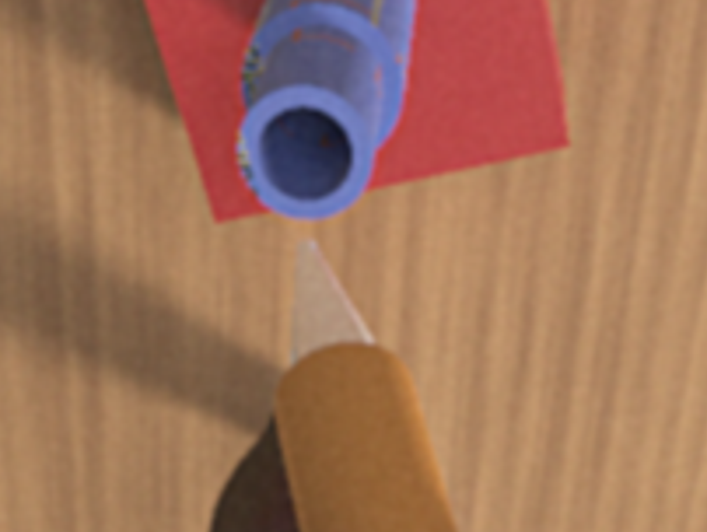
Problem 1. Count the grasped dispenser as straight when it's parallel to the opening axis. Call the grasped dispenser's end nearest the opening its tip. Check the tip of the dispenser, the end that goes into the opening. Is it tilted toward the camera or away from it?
Toward the camera
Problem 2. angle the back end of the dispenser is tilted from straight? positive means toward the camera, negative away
-11°
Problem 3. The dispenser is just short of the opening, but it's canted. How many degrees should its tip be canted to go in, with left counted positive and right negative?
-16°
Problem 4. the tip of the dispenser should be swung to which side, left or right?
right
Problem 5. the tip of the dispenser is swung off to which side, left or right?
left
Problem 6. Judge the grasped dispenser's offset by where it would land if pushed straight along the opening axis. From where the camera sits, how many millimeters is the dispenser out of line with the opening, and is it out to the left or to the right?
2 mm, to the right
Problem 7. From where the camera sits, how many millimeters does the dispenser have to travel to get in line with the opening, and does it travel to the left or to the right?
2 mm, to the left
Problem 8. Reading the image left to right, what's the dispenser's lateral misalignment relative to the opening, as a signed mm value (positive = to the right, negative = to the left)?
+2 mm
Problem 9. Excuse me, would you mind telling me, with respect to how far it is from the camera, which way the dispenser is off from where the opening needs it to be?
Too far from the camera
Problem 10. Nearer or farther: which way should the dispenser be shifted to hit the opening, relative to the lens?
Nearer
